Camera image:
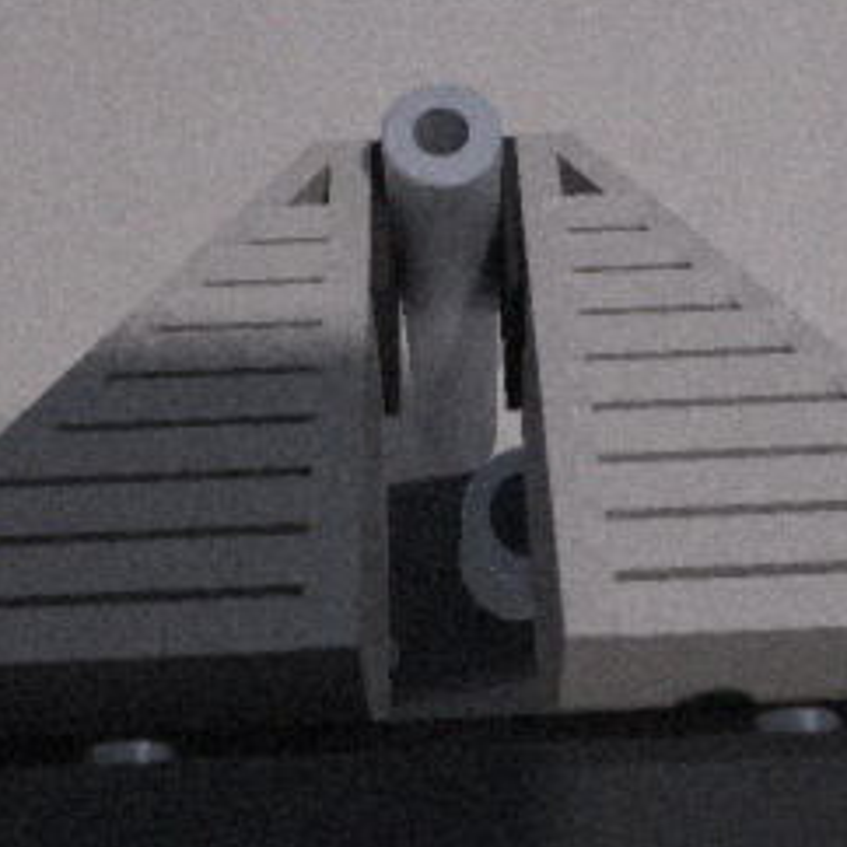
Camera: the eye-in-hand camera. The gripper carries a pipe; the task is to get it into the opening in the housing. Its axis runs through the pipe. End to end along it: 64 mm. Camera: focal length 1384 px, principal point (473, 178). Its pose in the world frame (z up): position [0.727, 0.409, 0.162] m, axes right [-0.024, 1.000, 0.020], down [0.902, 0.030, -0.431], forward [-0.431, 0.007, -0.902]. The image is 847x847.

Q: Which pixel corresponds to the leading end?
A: (458, 435)

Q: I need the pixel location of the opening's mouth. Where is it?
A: (532, 513)

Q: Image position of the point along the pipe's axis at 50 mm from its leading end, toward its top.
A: (446, 222)

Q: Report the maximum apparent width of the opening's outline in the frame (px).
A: 89 px

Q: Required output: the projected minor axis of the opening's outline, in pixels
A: 86 px

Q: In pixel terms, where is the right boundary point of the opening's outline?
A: (576, 513)

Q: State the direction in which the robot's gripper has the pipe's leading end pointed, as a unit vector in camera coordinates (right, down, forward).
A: [0.01, 0.49, 0.87]

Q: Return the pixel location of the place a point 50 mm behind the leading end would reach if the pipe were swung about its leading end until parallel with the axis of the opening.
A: (464, 264)

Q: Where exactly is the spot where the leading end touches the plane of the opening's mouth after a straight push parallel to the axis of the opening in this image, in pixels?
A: (456, 472)

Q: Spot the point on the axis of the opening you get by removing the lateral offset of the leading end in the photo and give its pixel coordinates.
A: (541, 479)

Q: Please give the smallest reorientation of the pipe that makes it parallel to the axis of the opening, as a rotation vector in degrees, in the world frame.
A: [-2, 4, 0]

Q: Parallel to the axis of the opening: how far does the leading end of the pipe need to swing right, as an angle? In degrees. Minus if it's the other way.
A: -2

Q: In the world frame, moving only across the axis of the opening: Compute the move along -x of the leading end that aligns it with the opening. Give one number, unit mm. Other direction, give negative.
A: -4.6

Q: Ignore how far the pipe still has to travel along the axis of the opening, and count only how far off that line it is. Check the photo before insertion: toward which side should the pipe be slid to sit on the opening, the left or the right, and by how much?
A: The right, 9.1 mm

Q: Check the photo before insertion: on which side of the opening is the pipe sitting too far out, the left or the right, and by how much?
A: The left, 9.1 mm

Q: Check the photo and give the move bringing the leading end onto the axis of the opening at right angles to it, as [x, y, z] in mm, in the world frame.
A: [4.6, 9.2, 0.0]

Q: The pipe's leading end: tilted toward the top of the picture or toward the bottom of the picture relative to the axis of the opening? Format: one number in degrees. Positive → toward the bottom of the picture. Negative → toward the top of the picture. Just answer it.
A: 4

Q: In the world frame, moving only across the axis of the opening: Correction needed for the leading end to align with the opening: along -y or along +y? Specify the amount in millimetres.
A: +y, 9.2 mm

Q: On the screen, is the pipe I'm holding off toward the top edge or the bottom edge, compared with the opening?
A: top

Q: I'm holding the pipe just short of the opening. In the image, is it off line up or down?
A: up
